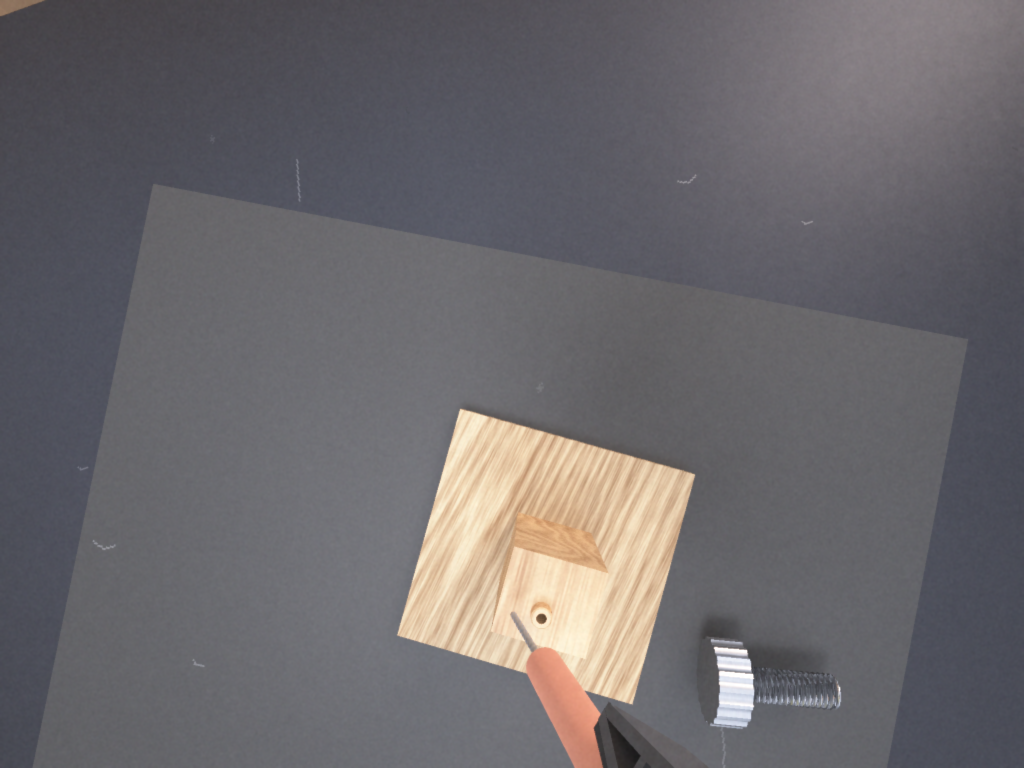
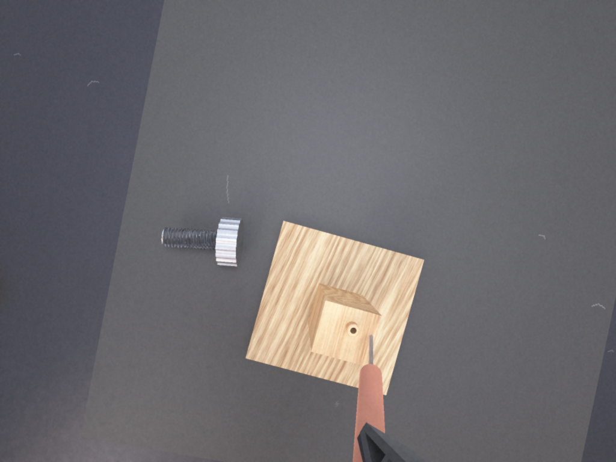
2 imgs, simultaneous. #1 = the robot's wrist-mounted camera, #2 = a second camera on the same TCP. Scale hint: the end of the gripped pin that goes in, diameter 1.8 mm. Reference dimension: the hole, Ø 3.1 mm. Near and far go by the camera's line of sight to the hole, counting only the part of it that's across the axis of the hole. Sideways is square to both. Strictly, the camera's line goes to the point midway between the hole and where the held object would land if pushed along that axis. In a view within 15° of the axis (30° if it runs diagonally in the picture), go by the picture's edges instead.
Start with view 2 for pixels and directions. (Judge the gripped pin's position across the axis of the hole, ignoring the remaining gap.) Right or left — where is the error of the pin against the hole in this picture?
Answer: Right
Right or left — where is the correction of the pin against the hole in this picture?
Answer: Left
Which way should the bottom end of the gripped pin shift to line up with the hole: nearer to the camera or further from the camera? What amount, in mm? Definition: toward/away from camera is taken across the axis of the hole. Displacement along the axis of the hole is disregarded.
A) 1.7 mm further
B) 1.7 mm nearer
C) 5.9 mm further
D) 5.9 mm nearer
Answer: D
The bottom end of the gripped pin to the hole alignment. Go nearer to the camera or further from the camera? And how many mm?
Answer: 5.9 mm nearer
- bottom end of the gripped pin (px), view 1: (511, 611)
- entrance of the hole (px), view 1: (541, 618)
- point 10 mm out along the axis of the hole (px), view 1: (542, 632)
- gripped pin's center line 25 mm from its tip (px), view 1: (529, 641)
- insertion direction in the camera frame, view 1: [0.03, 0.02, 1.00]
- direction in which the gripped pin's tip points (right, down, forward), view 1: [-0.17, 0.08, 0.98]
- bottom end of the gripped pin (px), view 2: (371, 334)
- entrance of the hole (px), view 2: (353, 330)
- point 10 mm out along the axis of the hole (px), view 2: (356, 337)
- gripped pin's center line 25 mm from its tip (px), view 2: (371, 356)
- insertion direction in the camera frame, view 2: [-0.03, -0.02, 1.00]
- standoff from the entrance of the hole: 0.2 mm
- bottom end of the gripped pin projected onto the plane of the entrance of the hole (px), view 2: (371, 334)
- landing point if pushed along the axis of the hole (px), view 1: (511, 611)
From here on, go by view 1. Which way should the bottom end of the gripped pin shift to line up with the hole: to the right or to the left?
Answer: right
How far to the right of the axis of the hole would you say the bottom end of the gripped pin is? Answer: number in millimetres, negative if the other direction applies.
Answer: -8.4
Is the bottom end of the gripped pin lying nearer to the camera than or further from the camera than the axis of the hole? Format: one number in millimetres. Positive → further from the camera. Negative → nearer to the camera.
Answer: -1.7
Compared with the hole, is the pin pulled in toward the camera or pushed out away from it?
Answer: Pulled in
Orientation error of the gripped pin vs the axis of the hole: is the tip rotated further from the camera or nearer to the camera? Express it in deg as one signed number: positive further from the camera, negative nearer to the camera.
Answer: 4
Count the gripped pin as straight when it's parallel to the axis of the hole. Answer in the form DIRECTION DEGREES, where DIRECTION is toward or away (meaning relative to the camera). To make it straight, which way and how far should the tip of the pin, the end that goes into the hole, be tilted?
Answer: toward 4
